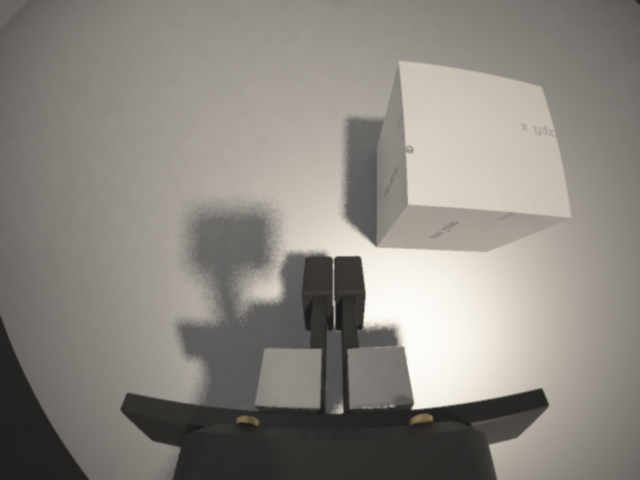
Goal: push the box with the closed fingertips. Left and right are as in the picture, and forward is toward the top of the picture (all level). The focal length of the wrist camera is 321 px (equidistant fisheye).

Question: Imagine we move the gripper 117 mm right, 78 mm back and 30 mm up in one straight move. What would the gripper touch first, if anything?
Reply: Nothing

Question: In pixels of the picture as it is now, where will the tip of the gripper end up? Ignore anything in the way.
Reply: [625, 449]

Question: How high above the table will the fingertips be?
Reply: 75 mm
